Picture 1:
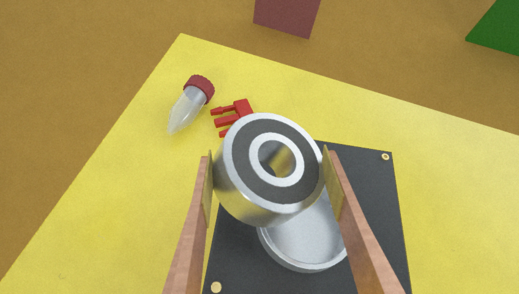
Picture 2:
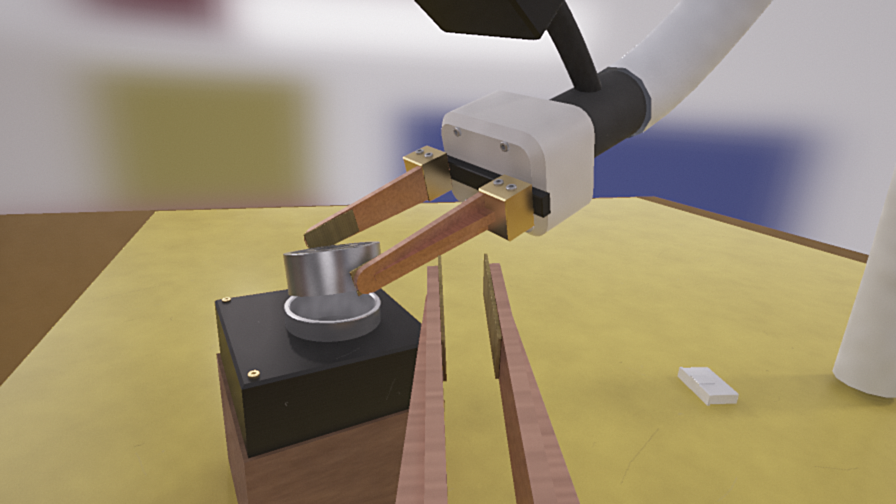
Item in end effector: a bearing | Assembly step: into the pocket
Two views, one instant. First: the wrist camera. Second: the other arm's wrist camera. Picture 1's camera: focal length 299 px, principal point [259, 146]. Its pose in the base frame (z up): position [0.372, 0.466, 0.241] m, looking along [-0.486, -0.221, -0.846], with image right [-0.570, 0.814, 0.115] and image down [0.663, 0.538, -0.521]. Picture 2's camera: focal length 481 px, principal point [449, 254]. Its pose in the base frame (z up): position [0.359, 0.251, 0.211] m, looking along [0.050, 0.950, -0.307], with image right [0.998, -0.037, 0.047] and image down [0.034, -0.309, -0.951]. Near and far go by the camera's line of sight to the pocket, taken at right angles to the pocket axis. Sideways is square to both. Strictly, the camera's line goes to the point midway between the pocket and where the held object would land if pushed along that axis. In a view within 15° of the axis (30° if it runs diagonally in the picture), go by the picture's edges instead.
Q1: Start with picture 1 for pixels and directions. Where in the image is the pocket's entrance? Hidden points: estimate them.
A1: [308, 214]

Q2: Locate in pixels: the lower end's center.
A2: [259, 177]

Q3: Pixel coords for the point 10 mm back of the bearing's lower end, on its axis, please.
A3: [269, 166]

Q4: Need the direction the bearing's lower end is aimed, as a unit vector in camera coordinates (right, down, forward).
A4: [-0.37, 0.49, 0.79]

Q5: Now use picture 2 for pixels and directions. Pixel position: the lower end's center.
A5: [337, 286]

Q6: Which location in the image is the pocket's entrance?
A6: [333, 302]

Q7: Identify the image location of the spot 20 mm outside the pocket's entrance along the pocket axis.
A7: [332, 263]

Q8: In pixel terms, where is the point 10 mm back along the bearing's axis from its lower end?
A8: [334, 263]

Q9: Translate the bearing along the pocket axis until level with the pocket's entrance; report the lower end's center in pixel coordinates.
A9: [338, 325]

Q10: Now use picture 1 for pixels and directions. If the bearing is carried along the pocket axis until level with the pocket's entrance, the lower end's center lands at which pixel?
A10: [255, 195]

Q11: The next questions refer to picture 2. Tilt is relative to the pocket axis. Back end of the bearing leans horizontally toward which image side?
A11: Left

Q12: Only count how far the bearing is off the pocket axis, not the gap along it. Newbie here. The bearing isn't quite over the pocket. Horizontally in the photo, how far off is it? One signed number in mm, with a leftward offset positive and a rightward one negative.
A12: -2.1 mm

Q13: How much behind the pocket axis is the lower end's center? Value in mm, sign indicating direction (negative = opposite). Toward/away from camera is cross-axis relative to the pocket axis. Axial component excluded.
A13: -25.6

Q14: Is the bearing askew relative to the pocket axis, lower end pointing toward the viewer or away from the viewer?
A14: Toward

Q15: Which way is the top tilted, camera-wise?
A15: Away from the camera.
